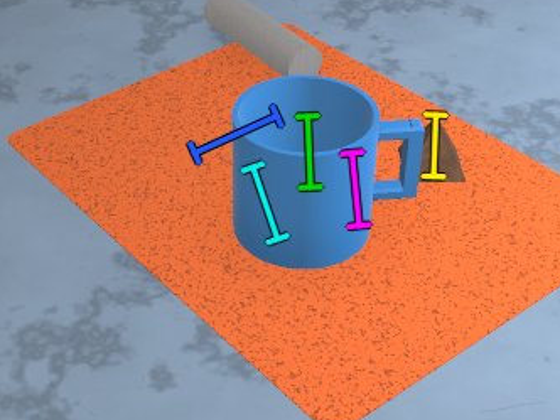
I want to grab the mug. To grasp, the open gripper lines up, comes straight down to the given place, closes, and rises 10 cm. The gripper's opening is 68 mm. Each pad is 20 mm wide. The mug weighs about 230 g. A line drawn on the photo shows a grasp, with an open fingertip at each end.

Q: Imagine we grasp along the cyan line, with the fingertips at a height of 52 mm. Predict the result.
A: A finger hits the mug on the way in.
